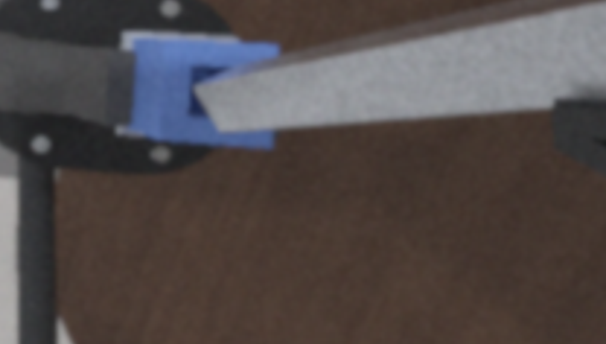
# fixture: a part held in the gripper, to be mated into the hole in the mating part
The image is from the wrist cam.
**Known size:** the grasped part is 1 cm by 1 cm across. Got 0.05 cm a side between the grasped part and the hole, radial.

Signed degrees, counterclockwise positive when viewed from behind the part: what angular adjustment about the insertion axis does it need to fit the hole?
-30

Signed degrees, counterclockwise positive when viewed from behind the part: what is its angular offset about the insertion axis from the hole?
+30

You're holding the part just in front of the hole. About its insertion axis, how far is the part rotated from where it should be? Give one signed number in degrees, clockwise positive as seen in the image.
-30°

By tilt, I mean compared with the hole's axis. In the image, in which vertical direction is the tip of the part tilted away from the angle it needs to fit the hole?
Down

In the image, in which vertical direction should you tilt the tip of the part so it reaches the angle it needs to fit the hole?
Up

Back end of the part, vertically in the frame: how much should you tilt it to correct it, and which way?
9°, down

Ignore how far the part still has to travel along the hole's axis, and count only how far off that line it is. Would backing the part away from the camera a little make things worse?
No

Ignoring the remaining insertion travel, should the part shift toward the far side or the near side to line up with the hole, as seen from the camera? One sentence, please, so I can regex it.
It should shift toward the far side.

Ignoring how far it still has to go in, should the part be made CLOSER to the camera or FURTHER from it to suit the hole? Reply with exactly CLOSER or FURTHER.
FURTHER
